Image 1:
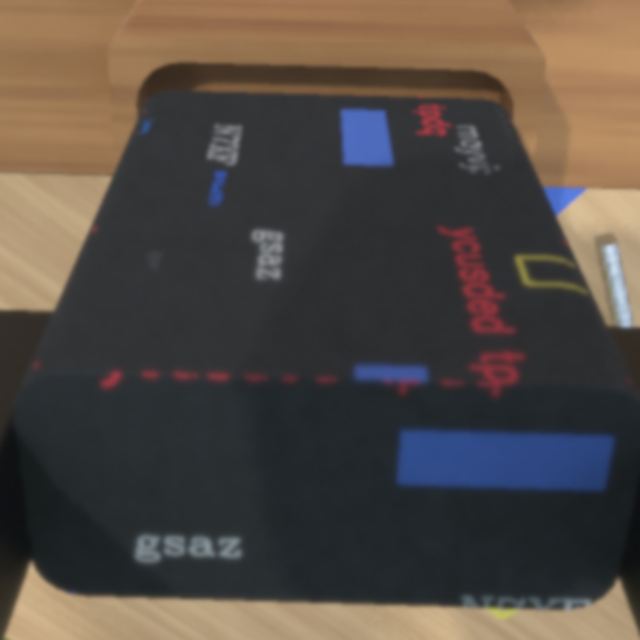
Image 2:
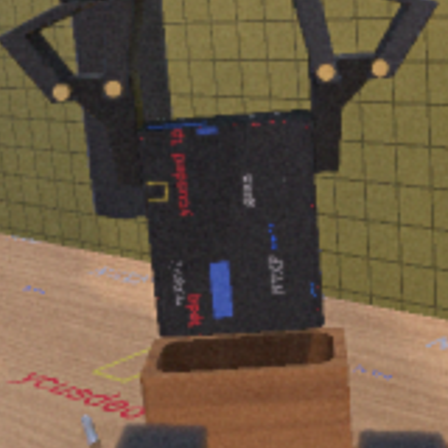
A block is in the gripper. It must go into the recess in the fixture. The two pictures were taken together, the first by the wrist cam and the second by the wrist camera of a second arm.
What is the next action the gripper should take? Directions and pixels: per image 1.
Move the block 0.22 cm away from the viewer. Then push it straight in.
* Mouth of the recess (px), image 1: (323, 157)
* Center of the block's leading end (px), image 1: (324, 175)
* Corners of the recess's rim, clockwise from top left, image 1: (134, 60), (518, 71), (497, 247), (142, 237)
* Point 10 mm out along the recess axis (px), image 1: (323, 186)
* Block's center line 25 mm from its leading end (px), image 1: (325, 267)
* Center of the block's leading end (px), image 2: (242, 321)
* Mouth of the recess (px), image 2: (245, 351)
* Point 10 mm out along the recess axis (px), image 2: (243, 321)
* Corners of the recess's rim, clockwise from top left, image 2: (164, 341), (332, 331), (335, 363), (152, 373)
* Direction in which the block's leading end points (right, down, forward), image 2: [0.08, 0.96, 0.26]
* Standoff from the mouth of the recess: 1.09 cm
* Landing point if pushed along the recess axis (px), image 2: (245, 354)
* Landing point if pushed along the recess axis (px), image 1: (323, 144)
